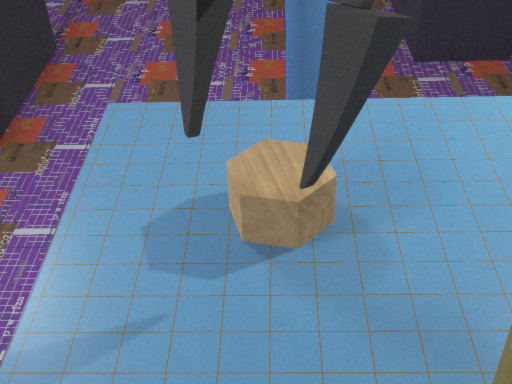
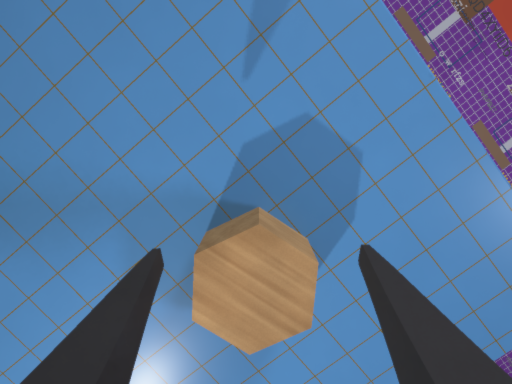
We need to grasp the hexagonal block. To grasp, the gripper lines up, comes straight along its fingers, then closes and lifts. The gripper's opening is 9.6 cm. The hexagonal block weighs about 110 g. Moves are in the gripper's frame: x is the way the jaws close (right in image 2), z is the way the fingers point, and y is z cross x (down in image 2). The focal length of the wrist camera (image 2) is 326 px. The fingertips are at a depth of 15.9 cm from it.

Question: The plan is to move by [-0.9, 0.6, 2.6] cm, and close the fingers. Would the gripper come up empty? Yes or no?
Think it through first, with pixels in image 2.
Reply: Open fingertips: [159, 232] and [328, 229]
Their height above the table: 3.9 cm
Way in: clear.
The fingers overlap it by 0.6 cm from their tips.
They meet a corner or a slope.
That's too steep for friction to hold.
Answer: Yes
